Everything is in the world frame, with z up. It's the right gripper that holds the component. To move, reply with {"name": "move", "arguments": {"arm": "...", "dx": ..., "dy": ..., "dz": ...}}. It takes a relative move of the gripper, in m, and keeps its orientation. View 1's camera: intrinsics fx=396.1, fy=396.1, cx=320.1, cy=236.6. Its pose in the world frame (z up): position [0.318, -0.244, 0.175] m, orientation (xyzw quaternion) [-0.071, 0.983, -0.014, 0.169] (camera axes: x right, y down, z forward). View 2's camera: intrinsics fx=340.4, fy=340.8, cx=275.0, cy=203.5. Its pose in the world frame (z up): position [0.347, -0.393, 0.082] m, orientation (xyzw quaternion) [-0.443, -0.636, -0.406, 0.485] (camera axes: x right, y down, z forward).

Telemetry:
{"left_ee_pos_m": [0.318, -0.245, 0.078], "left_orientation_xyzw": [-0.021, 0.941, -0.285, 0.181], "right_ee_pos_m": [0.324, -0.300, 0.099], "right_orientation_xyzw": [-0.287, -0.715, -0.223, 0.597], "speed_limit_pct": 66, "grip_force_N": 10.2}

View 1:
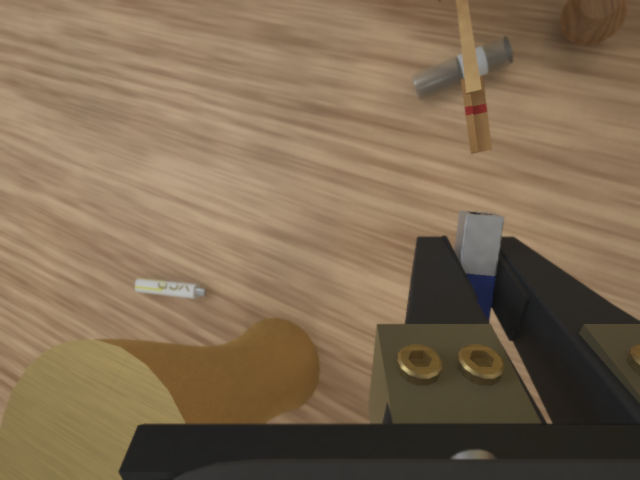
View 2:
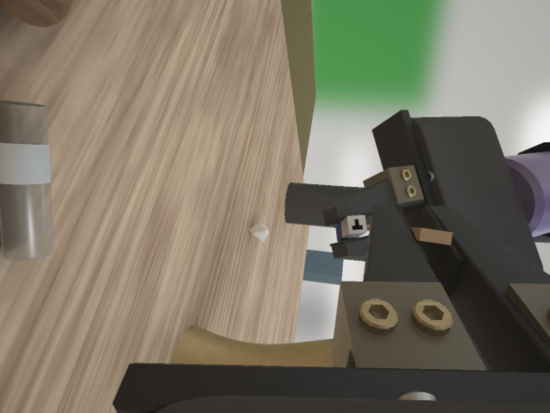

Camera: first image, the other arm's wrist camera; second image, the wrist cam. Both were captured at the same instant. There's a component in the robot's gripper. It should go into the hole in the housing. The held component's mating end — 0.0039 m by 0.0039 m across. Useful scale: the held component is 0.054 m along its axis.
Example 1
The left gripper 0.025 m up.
{"name": "move", "arguments": {"arm": "left", "dx": 0.000, "dy": 0.000, "dz": 0.025}}
